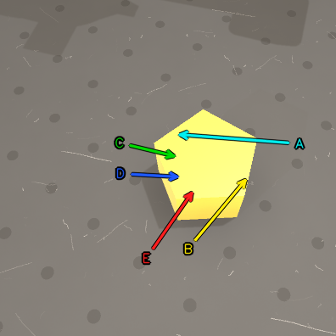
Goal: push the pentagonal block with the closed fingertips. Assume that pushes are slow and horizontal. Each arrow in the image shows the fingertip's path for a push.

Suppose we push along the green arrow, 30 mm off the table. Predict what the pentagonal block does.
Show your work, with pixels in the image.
The push goes from [130, 145] to [173, 155].
In the image, it goes mostly right.
The center of mass is at [205, 169]. Projected to the push's height, it's at [206, 162].
The push's line passes through the center of mass.
Pushing right, through the center of mass, slides it with almost no turn.
Answer: It slides along with almost no turn.
